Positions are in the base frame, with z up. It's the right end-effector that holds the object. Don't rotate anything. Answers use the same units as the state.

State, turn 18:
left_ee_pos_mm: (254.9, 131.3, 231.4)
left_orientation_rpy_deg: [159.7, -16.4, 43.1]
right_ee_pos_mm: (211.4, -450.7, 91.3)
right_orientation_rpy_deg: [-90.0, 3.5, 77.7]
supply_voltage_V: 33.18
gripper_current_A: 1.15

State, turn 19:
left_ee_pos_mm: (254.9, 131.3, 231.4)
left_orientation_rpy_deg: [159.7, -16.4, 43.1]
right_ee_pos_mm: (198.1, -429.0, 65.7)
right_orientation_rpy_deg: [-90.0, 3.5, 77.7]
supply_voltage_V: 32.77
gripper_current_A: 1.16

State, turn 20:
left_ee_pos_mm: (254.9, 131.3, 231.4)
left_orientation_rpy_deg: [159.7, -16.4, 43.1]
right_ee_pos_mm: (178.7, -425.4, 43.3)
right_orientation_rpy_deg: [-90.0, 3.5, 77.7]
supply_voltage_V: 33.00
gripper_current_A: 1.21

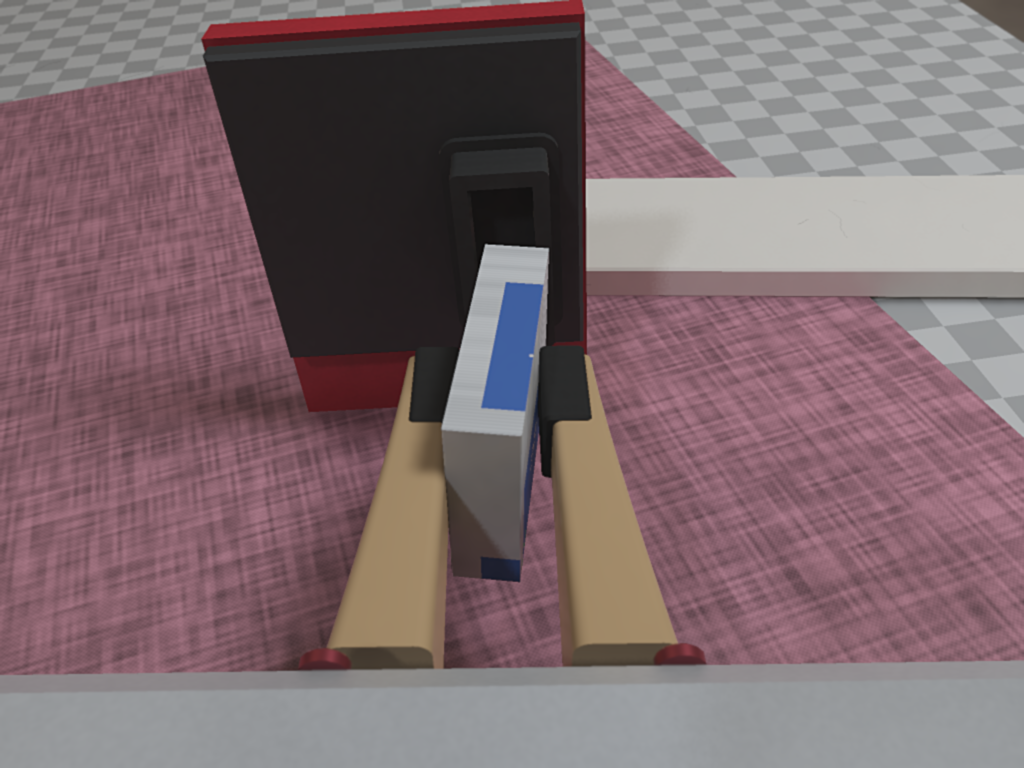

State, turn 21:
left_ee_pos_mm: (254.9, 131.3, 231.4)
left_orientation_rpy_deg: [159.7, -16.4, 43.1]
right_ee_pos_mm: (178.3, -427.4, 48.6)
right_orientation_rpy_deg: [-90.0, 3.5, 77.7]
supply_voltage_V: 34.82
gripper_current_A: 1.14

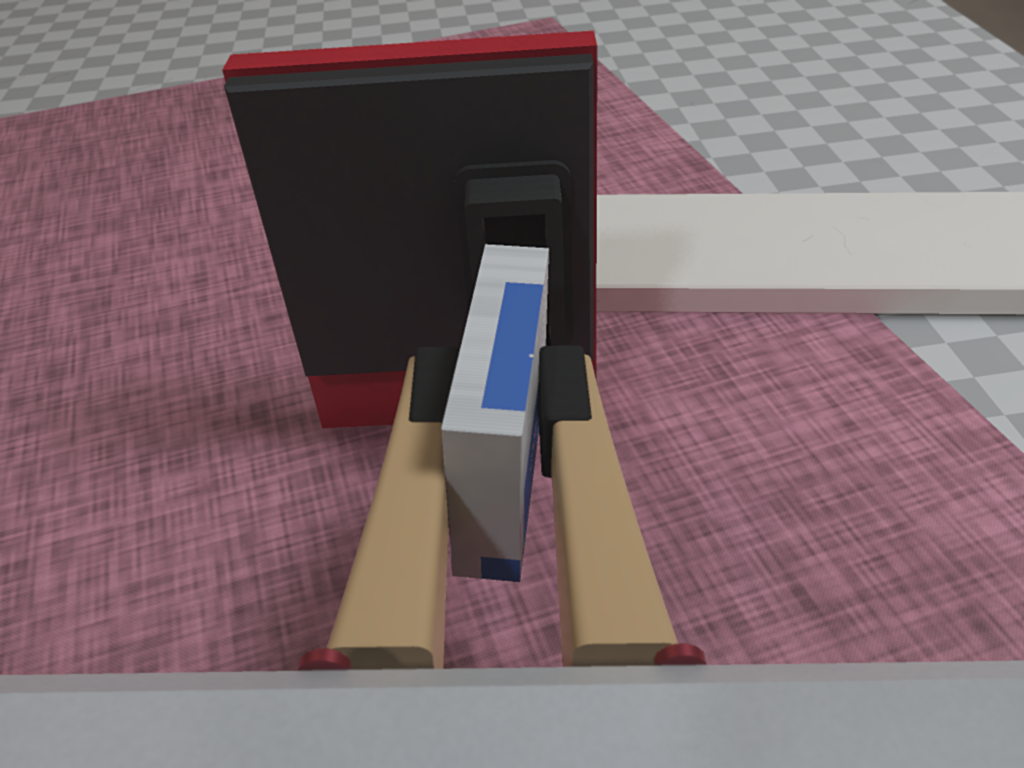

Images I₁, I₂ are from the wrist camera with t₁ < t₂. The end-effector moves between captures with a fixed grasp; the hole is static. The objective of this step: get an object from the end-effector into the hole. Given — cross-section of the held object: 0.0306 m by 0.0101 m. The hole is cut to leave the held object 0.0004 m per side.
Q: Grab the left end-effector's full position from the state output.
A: (254.9, 131.3, 231.4)
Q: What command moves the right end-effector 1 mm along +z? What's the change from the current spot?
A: (0.0, 0.0, 1.0)
